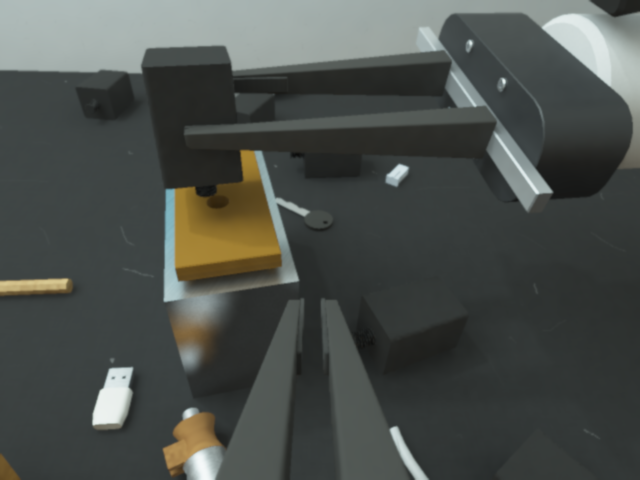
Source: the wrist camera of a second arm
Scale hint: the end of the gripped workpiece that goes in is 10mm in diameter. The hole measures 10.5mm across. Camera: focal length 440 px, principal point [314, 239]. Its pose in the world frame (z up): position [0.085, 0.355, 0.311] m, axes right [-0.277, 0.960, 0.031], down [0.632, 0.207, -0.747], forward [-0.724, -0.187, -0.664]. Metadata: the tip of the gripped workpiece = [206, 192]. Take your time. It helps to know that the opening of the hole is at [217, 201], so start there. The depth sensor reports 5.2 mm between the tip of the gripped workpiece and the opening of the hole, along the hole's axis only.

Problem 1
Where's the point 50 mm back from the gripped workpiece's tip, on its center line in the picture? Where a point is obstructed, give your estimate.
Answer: [190, 79]

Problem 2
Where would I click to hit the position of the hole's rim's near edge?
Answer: [218, 208]

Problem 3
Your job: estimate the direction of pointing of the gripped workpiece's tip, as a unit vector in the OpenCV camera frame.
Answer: [-0.01, 0.82, 0.57]

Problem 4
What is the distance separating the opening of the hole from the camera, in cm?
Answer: 21.0 cm

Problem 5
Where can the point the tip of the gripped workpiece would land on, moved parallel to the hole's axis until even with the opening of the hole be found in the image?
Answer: [208, 201]

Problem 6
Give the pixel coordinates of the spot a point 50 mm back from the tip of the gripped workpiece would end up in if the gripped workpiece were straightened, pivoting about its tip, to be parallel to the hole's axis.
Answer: [189, 84]

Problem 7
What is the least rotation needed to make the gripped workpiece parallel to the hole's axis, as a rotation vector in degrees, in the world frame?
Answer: [-3, 6, 0]

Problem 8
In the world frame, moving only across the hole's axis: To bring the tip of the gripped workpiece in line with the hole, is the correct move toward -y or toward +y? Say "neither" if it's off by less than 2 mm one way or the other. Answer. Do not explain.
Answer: +y

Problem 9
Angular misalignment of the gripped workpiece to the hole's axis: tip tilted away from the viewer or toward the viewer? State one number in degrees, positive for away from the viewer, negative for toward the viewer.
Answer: -7

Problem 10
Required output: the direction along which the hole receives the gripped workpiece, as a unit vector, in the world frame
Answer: [0.00, 0.00, -1.00]

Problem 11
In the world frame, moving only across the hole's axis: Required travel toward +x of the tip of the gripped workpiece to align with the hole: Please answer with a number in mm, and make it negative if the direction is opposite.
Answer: -1.3

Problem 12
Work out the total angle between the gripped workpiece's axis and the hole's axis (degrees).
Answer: 7 deg
